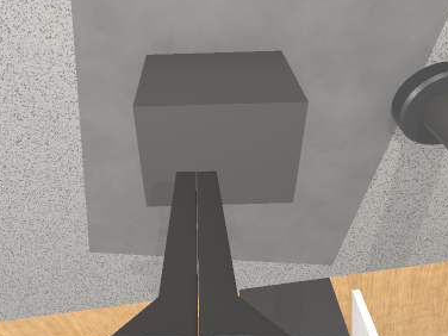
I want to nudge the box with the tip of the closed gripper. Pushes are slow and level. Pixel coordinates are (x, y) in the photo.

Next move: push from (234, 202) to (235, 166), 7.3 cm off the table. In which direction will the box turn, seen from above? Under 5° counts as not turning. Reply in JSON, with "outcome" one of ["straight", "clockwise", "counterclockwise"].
{"outcome": "counterclockwise"}
